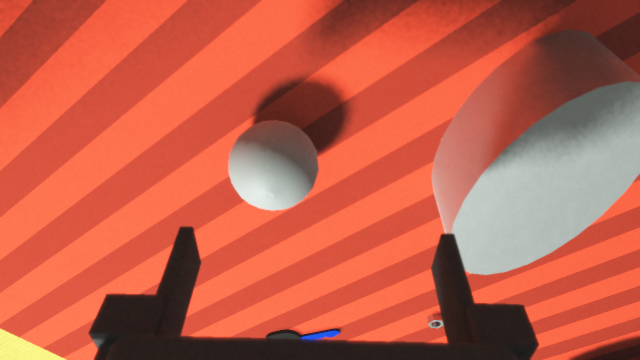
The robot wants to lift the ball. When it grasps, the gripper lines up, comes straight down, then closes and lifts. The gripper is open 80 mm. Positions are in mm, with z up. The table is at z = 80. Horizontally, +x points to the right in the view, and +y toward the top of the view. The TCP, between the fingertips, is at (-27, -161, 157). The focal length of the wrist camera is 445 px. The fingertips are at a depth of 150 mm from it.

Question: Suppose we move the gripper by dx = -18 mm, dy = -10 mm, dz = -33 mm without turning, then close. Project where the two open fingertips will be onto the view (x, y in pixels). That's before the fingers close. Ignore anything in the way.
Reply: (176, 200) and (372, 205)

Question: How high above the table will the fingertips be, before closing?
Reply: 44 mm

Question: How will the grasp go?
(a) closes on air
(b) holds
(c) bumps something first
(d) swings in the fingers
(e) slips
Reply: a
